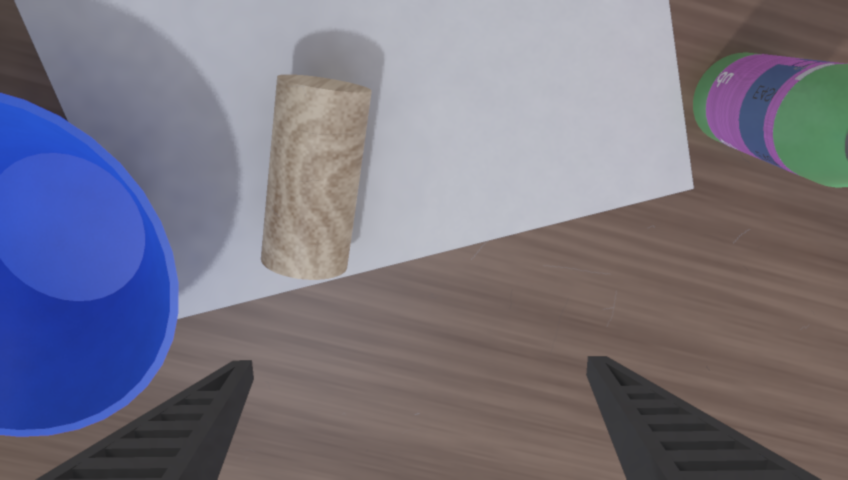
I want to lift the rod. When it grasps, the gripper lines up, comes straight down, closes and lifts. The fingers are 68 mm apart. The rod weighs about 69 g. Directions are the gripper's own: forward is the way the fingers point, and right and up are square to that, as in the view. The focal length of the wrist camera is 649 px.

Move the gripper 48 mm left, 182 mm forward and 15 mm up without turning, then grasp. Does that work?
Yes.

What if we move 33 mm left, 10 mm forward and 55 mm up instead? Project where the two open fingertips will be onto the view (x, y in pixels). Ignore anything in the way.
[64, 87] and [422, 84]

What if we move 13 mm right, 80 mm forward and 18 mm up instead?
[349, 185] and [568, 183]

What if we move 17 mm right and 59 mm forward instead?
[360, 263] and [595, 261]

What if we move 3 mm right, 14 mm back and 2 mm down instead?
[250, 417] and [618, 413]
